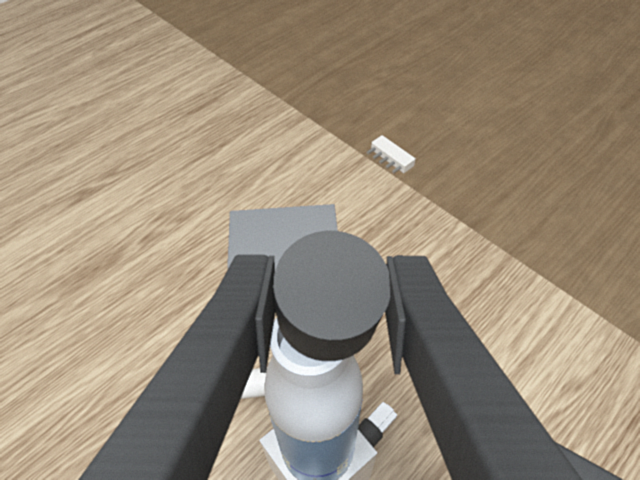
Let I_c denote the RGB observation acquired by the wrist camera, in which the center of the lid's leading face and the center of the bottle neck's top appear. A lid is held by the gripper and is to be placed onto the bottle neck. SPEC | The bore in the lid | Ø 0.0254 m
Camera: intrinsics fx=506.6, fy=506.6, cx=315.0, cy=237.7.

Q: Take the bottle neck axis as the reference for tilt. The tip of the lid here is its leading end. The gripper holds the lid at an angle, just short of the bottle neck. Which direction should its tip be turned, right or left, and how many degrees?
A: Right, 3 degrees
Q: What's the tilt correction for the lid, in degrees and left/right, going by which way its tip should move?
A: 3° right
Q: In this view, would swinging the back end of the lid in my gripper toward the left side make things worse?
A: No
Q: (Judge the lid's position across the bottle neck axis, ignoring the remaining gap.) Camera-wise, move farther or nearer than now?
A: Nearer
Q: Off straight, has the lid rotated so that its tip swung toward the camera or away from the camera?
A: Away from the camera
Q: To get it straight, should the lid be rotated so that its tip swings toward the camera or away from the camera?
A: Toward the camera
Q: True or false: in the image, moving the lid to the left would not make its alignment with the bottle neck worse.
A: True
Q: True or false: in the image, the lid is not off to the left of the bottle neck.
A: True
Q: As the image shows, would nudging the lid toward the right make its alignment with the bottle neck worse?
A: Yes
